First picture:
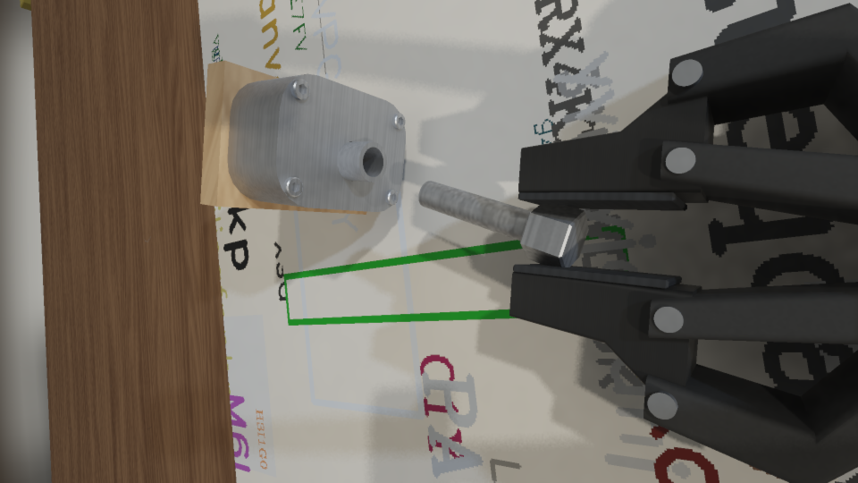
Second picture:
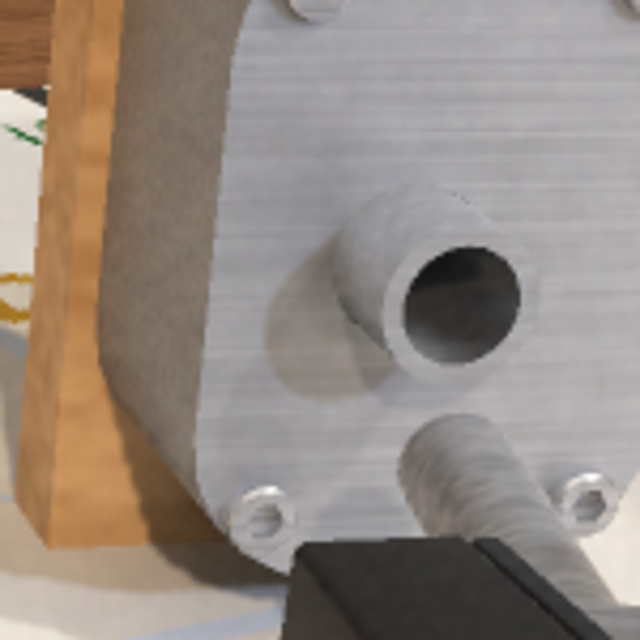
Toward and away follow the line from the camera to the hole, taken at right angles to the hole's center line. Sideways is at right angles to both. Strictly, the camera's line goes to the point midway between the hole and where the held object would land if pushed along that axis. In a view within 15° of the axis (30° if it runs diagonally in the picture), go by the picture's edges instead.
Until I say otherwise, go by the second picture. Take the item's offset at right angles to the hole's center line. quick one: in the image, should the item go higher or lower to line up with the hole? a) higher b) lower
a
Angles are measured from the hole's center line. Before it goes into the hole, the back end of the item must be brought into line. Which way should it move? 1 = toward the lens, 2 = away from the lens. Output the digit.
2
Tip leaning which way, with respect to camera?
Away from the camera.
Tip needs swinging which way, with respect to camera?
Toward the camera.
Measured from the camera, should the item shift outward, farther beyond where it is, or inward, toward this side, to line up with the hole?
Outward
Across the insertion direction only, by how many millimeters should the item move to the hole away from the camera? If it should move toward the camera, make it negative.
+3.4 mm
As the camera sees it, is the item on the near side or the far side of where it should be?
the near side
